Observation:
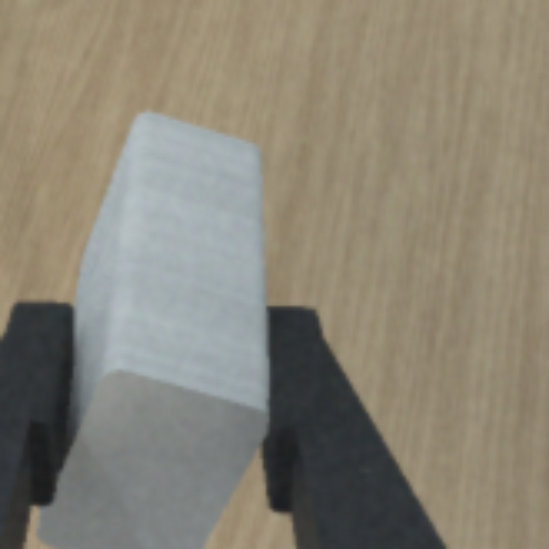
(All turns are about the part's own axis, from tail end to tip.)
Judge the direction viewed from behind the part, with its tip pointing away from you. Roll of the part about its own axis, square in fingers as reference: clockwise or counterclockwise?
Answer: Clockwise
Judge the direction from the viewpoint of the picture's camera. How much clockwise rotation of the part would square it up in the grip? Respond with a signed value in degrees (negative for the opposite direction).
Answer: -18
